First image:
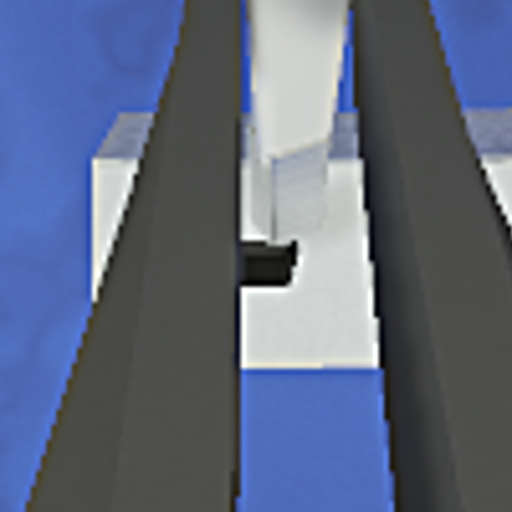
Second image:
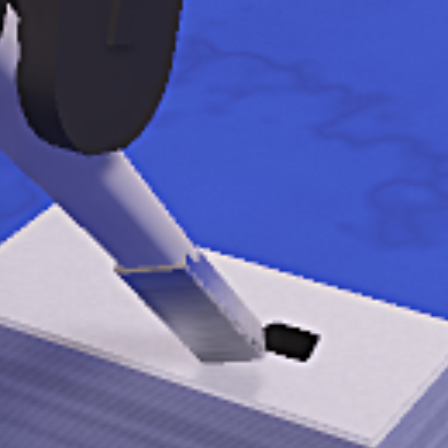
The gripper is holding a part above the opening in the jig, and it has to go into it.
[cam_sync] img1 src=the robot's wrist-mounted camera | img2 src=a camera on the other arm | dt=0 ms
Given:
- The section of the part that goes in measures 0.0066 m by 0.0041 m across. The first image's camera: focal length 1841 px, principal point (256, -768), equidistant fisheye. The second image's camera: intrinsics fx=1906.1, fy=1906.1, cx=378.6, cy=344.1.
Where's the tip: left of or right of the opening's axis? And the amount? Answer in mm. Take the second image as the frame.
4.6 mm left
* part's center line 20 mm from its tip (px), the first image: (293, 128)
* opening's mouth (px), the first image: (260, 264)
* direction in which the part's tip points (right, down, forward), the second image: [0.29, 0.39, 0.87]
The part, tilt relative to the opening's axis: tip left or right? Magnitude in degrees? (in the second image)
18° right
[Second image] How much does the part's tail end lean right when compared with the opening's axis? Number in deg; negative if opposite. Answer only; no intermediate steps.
-18
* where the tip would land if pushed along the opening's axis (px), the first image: (289, 218)
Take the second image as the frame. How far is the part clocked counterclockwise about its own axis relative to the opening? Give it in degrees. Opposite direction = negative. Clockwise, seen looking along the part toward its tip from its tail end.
21
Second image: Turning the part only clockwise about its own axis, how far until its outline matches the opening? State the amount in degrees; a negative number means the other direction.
21
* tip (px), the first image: (290, 222)
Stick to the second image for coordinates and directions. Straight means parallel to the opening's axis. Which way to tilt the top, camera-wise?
Away from the camera.
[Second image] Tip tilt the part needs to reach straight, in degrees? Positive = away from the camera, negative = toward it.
-28°
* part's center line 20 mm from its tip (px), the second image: (151, 248)
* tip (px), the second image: (235, 342)
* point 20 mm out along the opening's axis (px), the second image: (272, 156)
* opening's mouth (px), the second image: (285, 340)
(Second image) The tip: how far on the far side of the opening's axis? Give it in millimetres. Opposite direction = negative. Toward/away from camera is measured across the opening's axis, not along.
-2.1
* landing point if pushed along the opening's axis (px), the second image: (237, 357)
